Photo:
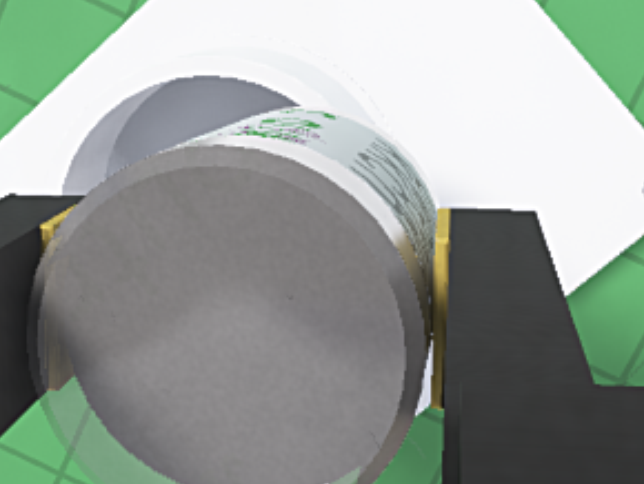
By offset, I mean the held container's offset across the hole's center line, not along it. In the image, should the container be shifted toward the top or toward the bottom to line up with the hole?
Toward the bottom
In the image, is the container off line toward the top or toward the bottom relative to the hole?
Toward the top
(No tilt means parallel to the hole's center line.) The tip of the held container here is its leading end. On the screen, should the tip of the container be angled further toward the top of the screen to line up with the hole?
Yes
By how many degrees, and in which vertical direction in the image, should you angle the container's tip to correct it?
2° up
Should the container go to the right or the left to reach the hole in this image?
The left
